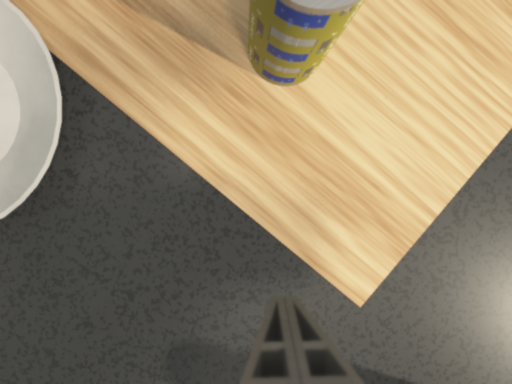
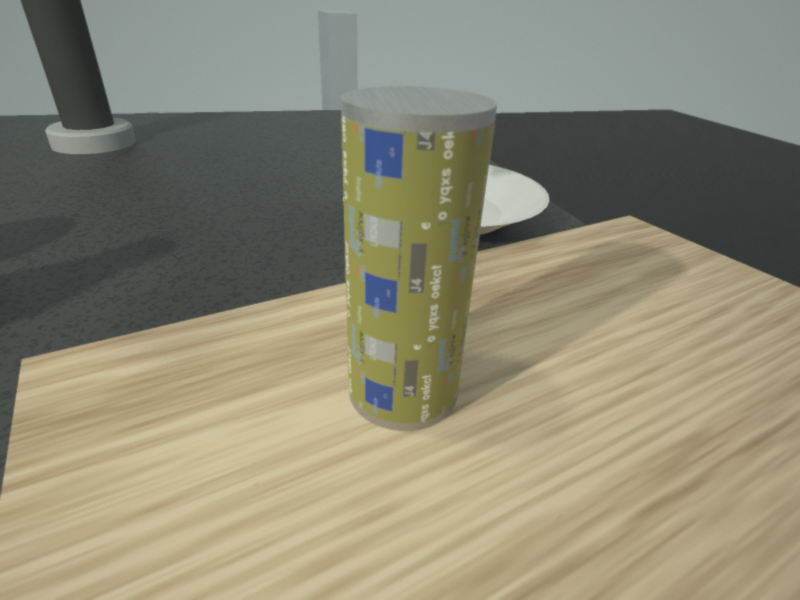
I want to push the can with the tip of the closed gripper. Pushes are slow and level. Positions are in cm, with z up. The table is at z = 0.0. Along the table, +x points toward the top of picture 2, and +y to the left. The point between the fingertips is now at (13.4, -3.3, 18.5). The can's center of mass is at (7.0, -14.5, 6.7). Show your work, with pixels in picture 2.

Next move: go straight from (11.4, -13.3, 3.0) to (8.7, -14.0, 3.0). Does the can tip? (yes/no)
Center of mass: (409, 270)
Path: (383, 290) to (395, 319)
The push is 3.0 cm up, and the edge of the base is 2.6 cm past the center of mass.
Tipping takes table friction over about 0.9, and most tables have less.
Answer: no
